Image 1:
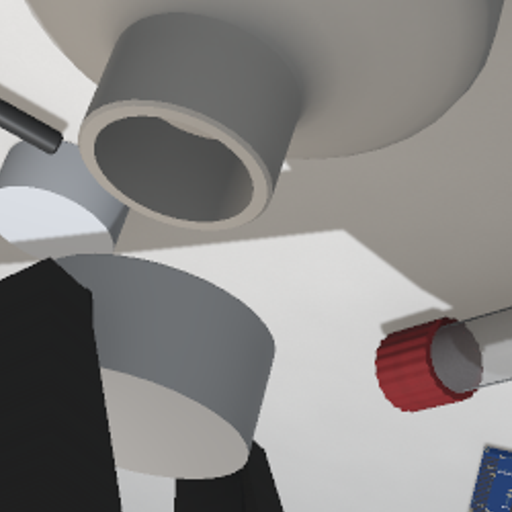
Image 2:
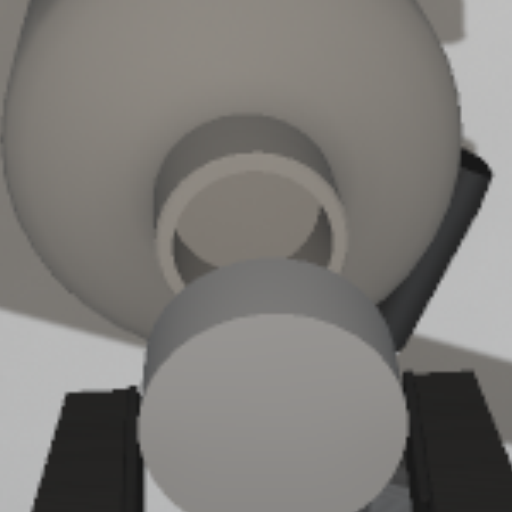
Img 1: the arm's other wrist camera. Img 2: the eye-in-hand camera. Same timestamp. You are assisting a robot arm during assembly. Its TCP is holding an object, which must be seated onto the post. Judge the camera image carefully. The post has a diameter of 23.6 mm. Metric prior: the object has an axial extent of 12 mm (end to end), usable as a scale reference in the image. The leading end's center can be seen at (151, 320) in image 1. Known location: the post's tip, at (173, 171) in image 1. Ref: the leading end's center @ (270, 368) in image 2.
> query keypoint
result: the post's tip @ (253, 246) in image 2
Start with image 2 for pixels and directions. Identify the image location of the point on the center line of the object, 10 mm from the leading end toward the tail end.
(273, 419)

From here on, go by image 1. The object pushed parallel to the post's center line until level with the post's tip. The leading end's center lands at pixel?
(207, 167)

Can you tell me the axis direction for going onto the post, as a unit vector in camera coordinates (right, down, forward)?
[0.28, -0.84, 0.45]

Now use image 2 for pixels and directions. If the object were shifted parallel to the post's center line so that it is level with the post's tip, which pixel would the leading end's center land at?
(255, 281)

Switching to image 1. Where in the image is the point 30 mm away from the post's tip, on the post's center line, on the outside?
(89, 394)

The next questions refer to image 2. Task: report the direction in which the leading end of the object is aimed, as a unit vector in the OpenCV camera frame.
[-0.07, -0.52, 0.85]

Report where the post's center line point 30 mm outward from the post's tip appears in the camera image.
(276, 374)

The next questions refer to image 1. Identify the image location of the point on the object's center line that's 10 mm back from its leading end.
(125, 404)

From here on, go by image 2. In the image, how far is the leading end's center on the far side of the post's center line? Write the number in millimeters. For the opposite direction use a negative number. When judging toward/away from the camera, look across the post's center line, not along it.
5

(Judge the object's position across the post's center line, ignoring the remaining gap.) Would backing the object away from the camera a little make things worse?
Yes

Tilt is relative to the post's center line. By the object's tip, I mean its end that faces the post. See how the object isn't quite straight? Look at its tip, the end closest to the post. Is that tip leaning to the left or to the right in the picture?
Right

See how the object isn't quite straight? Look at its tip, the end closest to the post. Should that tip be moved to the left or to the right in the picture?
Left

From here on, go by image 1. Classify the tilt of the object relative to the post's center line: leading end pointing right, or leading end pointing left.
left

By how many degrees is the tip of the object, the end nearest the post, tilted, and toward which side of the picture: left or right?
3° to the left

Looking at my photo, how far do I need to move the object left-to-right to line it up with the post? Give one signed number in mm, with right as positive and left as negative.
-3 mm

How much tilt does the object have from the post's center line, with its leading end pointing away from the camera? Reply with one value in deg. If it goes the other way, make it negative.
-2

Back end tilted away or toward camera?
away

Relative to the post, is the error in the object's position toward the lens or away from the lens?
Toward the lens

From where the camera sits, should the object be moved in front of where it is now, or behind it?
behind
